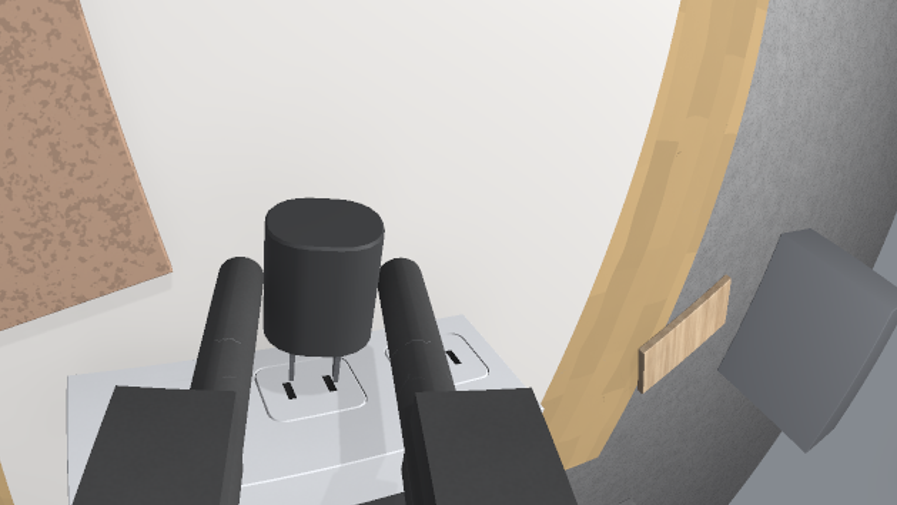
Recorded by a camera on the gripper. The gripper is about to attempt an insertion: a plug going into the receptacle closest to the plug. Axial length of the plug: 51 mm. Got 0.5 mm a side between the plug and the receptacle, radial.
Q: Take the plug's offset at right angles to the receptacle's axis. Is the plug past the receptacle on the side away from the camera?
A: No

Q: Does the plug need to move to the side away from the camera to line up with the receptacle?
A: Yes

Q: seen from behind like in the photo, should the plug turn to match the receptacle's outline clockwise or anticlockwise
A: anticlockwise

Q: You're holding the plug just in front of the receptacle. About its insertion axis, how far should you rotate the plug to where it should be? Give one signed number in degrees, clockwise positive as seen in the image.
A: -18°

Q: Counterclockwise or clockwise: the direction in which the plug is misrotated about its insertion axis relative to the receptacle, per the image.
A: clockwise

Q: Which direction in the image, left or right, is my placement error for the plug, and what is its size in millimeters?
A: Right, 1 mm

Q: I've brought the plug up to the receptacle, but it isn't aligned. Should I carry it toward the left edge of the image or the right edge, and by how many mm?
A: The left edge, 1 mm

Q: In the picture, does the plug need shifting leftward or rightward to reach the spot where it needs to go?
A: It needs shifting leftward.
